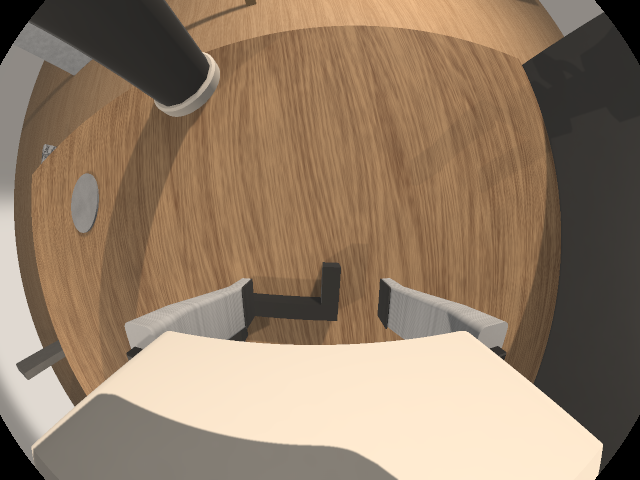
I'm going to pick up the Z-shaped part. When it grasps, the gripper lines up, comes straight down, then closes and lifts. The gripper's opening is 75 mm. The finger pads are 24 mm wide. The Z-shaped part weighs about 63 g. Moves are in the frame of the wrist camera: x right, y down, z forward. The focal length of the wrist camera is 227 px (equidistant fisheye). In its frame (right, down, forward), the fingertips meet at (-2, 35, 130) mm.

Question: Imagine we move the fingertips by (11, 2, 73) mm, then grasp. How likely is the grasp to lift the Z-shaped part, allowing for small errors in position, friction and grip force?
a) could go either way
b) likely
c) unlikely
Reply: c

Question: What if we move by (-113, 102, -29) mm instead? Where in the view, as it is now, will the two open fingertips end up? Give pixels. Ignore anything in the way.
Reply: (131, 409) and (208, 437)

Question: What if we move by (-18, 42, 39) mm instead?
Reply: (249, 333) and (341, 335)

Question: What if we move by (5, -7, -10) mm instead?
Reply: (257, 289) and (392, 288)

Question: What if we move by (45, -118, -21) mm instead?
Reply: (328, 91) and (447, 107)
